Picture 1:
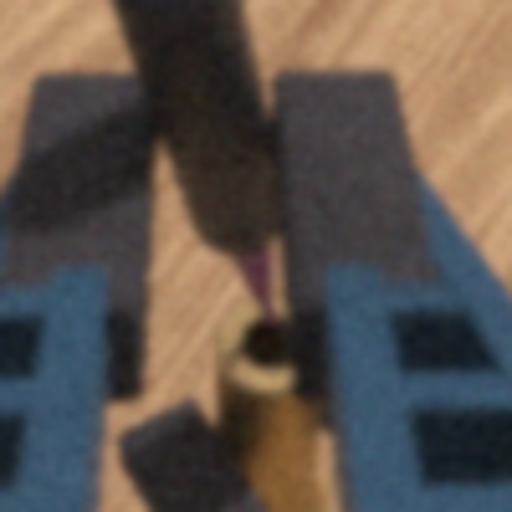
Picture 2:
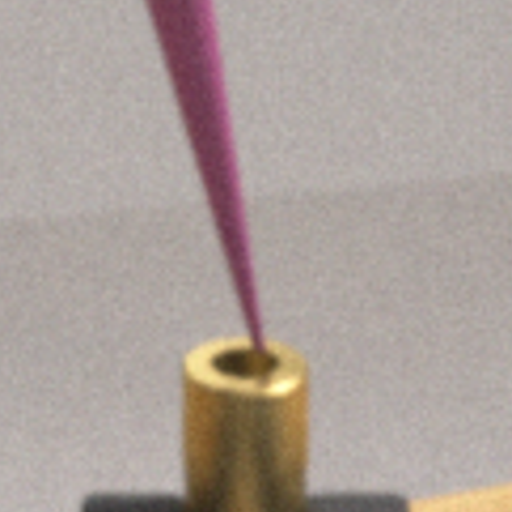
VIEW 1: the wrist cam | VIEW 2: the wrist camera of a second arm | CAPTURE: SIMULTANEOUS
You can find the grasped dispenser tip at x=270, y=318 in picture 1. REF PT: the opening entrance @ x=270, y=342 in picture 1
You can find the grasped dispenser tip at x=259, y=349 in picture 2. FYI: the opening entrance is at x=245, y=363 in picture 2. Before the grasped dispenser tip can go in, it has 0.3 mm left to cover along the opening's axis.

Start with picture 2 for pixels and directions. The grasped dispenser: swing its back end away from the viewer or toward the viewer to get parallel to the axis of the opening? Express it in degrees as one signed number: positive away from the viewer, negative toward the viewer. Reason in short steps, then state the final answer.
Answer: If it were straight, the grasped dispenser would be seen about 65° from end-on
It's seen about 57° from end-on
Its back end leans 65 - 57 = 8° toward the viewer, so its tip points away from the viewer
So: +8
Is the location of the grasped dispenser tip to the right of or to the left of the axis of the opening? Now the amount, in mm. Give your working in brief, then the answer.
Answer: Tip at x=259, y=349, opening at x=245, y=363
Gap along the axis ≈ 0.3 mm
Pushed straight in, it lands at x=259, y=352
Its miss has a component of 14.3 px to the right
Scale that way ≈ 11.39 px/mm
Offset = 14.3 / 11.39 = 1.3 mm
So: right, 1.3 mm
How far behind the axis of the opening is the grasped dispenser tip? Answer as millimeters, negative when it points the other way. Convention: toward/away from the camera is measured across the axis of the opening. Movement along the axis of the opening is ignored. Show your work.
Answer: Picture 2: tip at x=259, y=349, opening at x=245, y=363
Picture 1: tip at x=270, y=318, opening at x=270, y=342
Let g be the gap along the axis, d the offset away from picture 2's camera, and s the offset to the right in picture 2
s ≈ 1.3 mm
In picture 2 it looks 1.2 mm out along the axis: 0.9 g + 0.43 d = 1.2
In picture 1 it looks 2.4 mm out along the axis: 0.46 g + 0.76 d + 0.46 s = 2.4
Solving: g = 0.3 mm, d = 2.2 mm
So: +2.2
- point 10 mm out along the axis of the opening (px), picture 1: x=272, y=293
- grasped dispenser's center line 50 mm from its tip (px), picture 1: x=222, y=154
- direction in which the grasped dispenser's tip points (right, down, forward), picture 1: [0.10, 0.44, 0.89]
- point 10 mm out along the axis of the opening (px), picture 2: x=245, y=255
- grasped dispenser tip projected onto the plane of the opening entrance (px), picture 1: x=270, y=319
